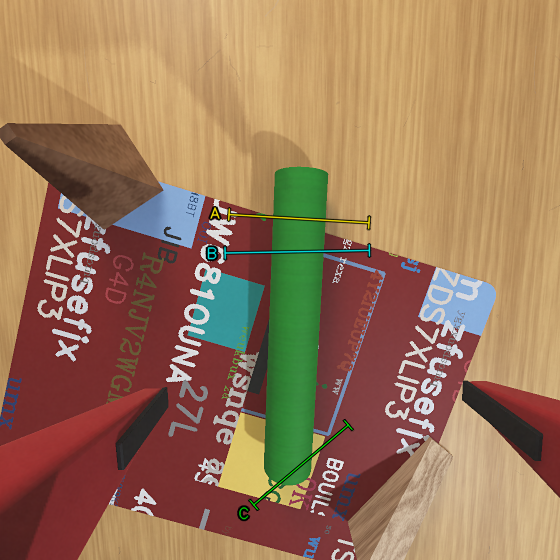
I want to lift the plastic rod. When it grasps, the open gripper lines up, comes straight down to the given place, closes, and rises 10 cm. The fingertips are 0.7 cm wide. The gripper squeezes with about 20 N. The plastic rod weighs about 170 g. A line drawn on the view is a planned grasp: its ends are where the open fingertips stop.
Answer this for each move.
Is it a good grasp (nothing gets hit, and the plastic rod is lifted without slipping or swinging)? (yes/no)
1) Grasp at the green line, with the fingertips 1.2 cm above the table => no
